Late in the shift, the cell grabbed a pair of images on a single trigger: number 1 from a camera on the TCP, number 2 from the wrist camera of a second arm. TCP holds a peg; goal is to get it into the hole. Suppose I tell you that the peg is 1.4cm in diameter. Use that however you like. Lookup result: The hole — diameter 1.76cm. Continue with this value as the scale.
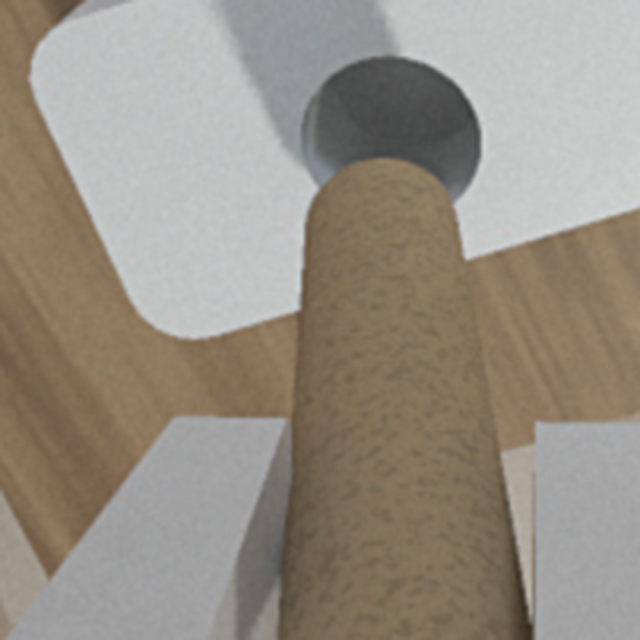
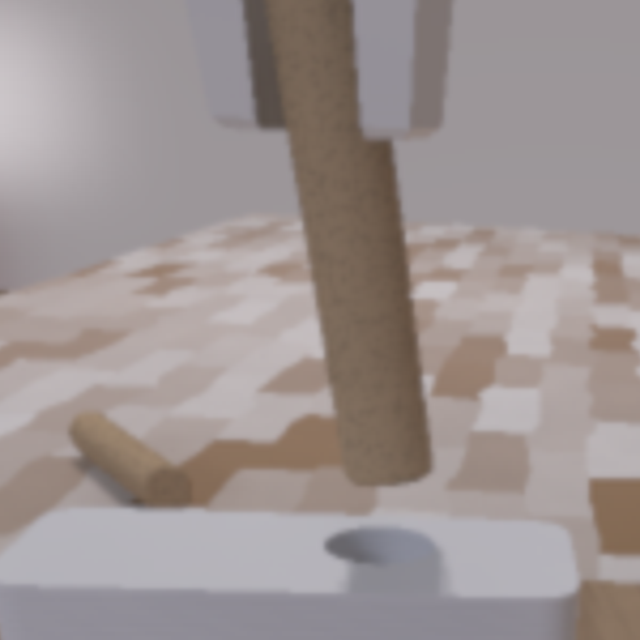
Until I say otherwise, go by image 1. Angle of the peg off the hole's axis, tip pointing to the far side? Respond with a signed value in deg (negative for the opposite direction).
+2
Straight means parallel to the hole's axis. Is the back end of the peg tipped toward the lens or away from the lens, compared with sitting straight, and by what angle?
Toward the lens, 2°
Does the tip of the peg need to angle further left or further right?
Further right
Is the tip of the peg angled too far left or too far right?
Too far left
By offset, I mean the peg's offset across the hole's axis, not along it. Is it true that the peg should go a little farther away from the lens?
No
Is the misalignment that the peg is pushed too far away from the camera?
Yes
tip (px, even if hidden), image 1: (381, 226)
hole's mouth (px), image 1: (391, 142)
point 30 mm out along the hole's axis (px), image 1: (354, 275)
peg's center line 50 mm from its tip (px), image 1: (400, 545)
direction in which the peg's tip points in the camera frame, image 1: [-0.16, -0.34, 0.93]
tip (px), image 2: (390, 476)
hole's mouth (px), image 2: (380, 544)
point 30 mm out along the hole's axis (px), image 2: (372, 342)
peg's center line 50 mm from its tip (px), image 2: (335, 101)
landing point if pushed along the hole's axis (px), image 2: (392, 535)
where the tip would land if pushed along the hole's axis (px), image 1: (391, 187)
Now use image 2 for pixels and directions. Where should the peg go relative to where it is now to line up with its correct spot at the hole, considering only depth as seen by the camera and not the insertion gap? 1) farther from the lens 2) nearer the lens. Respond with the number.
2
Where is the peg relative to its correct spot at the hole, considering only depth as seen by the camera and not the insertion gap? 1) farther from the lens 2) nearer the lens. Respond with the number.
1
